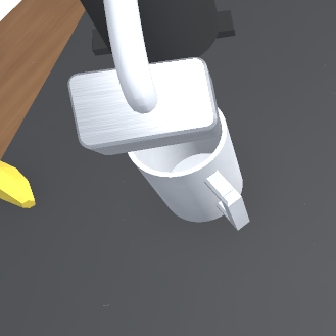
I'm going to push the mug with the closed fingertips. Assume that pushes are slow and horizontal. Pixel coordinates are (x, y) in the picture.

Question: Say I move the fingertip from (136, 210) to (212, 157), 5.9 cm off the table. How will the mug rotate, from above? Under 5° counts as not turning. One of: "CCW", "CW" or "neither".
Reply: CCW

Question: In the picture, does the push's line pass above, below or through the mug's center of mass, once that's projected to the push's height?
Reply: Below it

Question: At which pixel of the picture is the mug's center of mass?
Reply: (198, 171)

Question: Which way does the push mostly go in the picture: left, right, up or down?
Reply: right
